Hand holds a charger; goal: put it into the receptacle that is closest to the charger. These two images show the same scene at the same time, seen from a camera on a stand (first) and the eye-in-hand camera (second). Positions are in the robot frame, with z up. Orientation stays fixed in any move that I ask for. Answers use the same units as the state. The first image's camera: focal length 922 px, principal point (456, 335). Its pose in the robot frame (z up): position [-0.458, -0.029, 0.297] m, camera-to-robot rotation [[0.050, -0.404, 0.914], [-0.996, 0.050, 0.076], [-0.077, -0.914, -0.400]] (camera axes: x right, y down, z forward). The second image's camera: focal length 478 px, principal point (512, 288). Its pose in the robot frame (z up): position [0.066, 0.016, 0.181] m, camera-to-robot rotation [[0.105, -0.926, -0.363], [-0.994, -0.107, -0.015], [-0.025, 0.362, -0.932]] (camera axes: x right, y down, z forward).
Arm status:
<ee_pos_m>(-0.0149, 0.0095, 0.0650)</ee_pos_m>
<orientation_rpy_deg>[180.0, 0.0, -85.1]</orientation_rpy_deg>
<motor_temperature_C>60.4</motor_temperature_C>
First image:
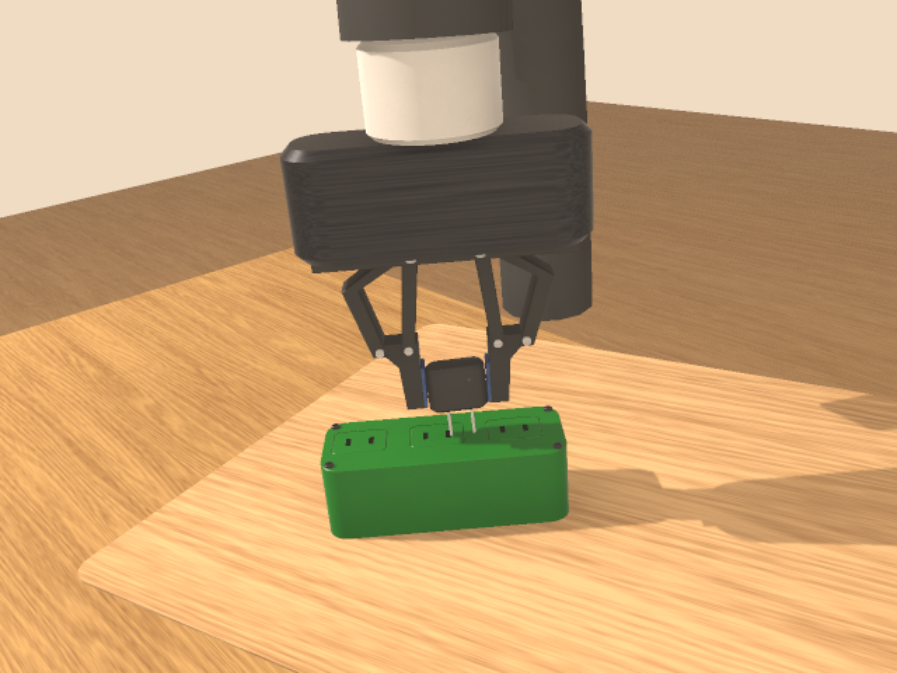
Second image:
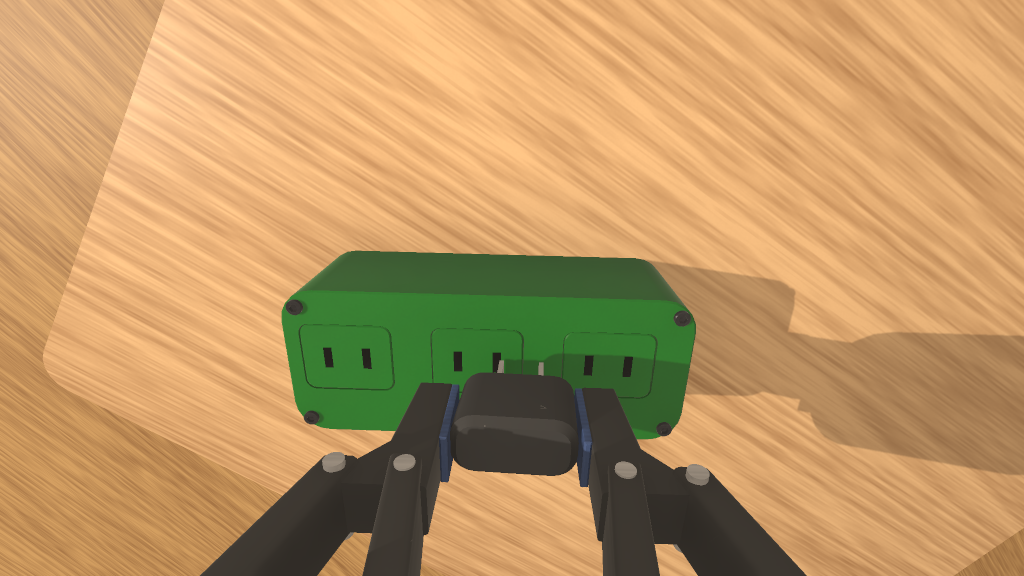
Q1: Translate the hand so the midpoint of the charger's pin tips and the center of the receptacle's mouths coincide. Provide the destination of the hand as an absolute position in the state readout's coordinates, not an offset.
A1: (-0.0147, 0.0241, 0.0636)
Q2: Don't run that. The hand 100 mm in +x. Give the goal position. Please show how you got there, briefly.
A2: Now at (-0.0149, 0.0095, 0.0650)
Move by (0.1000, 0.0000, 0.0000)
x: -0.0149 + 0.1000 = 0.0851
y: 0.0095 + 0.0000 = 0.0095
z: 0.0650 + 0.0000 = 0.0650
=> (0.0851, 0.0095, 0.0650)
